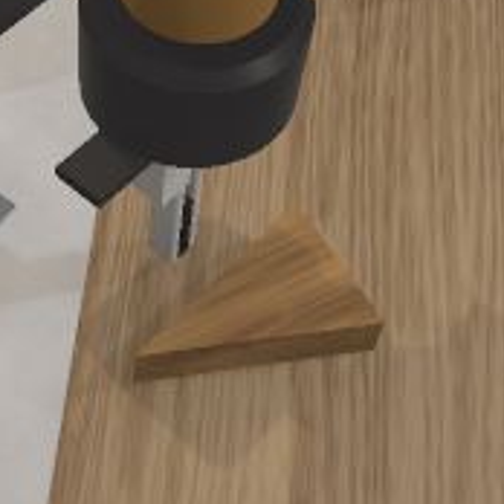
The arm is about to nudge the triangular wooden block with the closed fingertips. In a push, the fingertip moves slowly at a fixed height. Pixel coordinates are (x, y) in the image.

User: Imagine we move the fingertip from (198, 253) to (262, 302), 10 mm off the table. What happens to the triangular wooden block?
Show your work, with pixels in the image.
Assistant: In the image, it goes mostly right.
The center of mass is at (269, 306).
The push's line passes through the center of mass.
Pushing right, through the center of mass, slides it with almost no turn.
Answer: It slides along with almost no turn.
